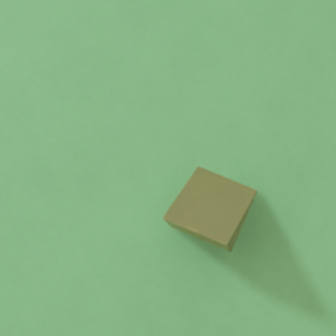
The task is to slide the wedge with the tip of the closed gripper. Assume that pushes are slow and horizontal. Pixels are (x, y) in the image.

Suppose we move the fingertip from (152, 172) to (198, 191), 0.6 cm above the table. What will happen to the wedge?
It slides, and turns clockwise by about 20° (seen from above).
